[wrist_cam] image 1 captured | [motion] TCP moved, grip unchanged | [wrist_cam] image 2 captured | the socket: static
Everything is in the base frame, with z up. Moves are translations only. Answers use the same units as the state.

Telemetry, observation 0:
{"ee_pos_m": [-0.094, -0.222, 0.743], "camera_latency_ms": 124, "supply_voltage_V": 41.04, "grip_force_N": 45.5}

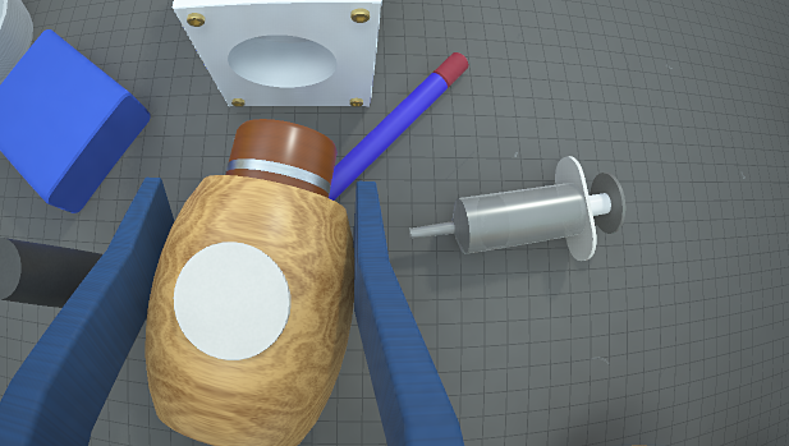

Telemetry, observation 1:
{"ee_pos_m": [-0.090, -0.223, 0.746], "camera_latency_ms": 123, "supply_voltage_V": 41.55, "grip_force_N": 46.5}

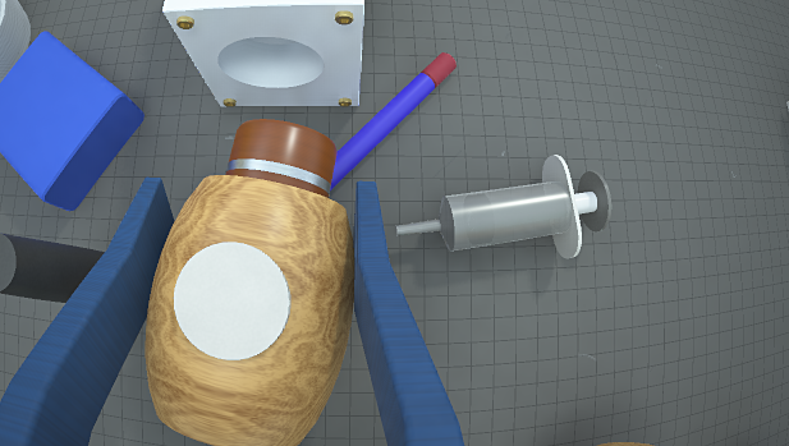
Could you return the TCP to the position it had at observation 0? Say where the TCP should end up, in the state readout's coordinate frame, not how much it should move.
[-0.094, -0.222, 0.743]
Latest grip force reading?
46.5 N
